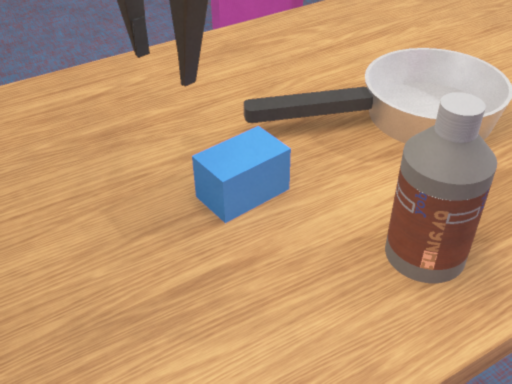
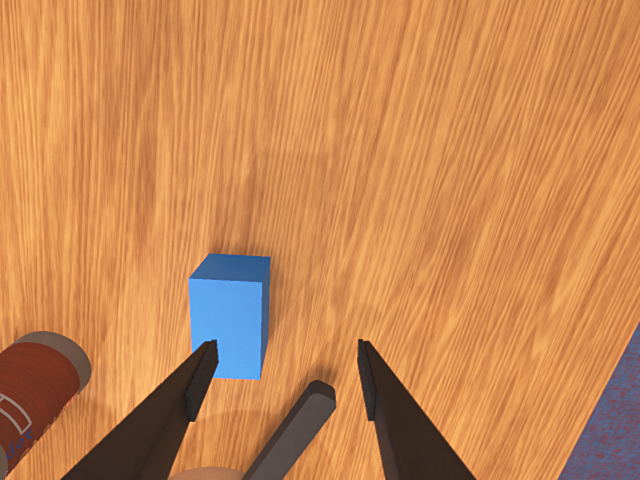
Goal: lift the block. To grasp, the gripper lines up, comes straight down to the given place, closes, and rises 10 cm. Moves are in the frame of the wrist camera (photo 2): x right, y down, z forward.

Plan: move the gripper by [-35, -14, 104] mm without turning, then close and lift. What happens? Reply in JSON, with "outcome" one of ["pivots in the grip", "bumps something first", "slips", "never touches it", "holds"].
{"outcome": "bumps something first"}
